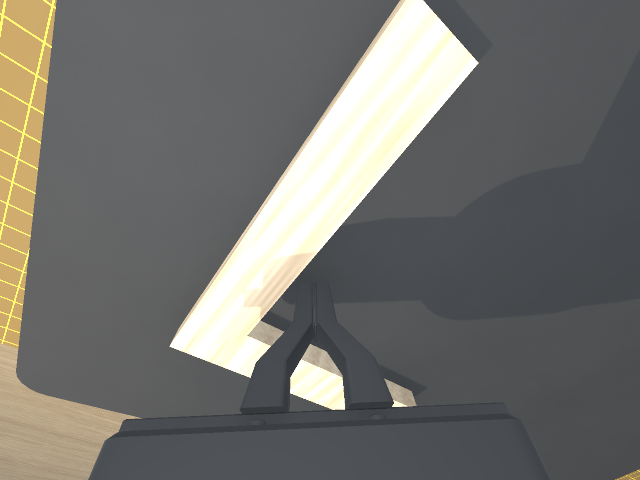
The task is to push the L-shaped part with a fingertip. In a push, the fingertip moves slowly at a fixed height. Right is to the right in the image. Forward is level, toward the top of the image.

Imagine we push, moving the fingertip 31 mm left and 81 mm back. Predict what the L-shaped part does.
It slides along with almost no turn.

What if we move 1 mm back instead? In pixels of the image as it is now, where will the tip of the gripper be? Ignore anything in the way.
(315, 294)
